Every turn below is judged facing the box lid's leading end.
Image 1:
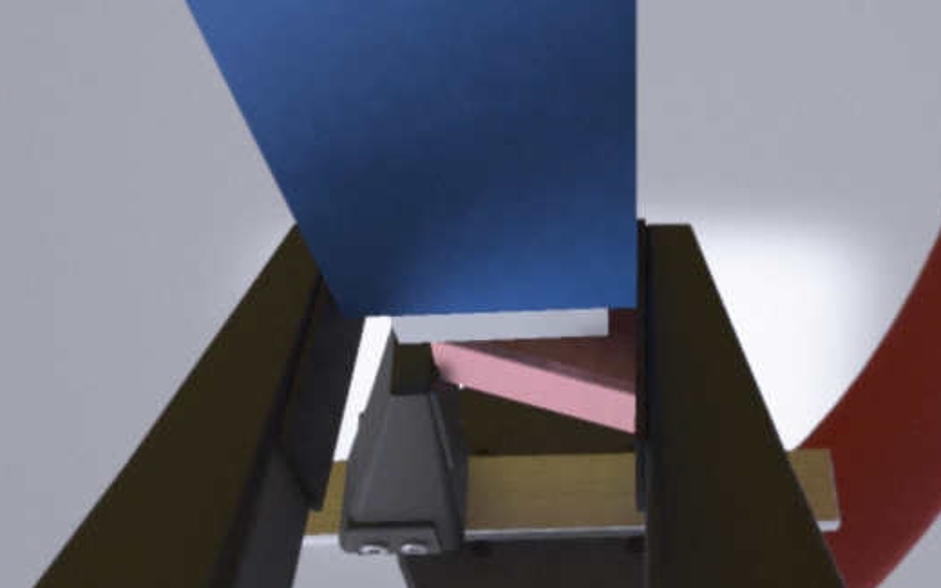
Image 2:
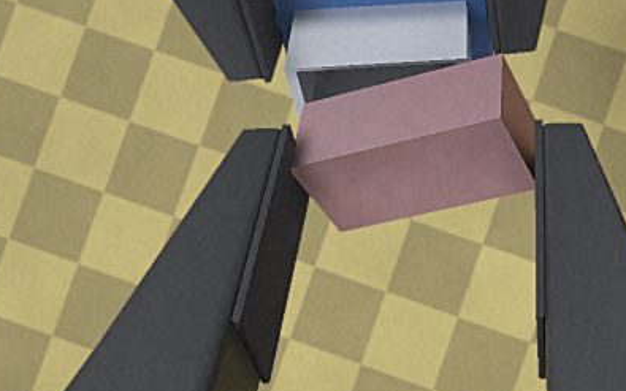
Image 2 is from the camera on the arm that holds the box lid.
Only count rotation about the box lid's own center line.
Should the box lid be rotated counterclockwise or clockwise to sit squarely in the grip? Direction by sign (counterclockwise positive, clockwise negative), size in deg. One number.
17.6
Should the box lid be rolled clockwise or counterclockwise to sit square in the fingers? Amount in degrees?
counterclockwise, 17.6°
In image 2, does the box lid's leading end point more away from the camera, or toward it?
away
